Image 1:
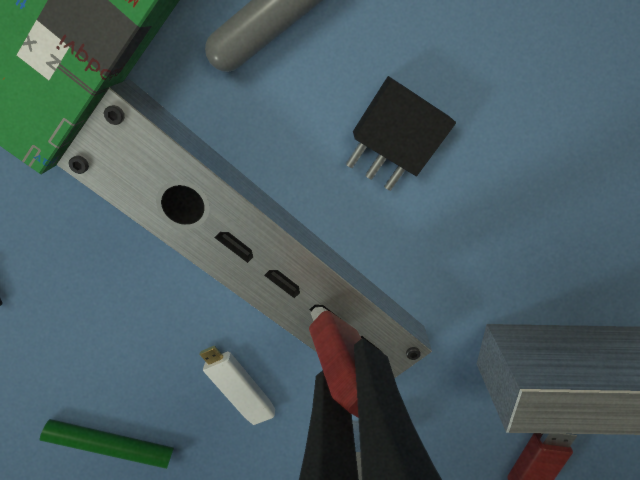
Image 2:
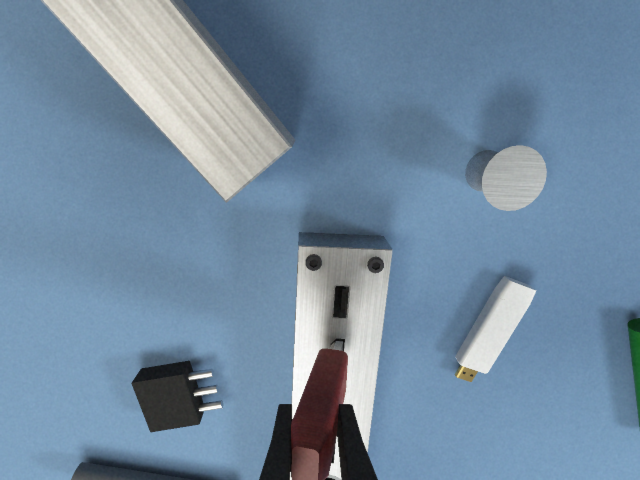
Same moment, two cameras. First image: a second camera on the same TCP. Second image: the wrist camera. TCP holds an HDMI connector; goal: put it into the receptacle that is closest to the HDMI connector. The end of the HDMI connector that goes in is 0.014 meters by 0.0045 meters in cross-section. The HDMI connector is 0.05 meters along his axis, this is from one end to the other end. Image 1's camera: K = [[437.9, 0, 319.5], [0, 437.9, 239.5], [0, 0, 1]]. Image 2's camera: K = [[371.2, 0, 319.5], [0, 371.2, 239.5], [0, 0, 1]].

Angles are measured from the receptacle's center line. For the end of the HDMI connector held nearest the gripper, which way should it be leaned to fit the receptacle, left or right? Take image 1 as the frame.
left
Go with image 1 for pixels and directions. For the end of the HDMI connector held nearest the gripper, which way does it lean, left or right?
right
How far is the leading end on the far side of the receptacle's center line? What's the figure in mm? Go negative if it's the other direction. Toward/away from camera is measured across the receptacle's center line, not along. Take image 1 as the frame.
-0.2
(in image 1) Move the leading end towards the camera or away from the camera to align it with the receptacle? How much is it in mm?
Away, 0.2 mm
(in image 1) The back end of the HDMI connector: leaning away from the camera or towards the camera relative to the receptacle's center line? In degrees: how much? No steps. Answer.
Towards, 7.0°
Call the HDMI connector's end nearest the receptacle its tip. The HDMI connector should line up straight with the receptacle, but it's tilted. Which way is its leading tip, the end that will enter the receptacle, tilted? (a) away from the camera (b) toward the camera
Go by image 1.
a
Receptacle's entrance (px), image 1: [327, 316]
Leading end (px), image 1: [327, 317]
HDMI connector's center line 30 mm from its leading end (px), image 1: [349, 366]
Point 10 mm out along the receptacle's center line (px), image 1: [328, 333]
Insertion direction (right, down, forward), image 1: [0.00, -0.47, 0.88]
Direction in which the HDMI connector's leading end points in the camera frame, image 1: [-0.21, -0.35, 0.91]
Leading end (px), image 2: [336, 357]
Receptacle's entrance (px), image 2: [336, 355]
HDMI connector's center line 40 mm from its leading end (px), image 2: [313, 437]
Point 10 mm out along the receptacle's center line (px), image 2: [338, 373]
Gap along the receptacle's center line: 1.0 mm
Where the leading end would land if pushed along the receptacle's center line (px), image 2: [336, 356]
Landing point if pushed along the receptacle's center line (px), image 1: [327, 315]
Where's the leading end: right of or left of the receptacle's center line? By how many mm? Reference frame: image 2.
Left, 0.2 mm
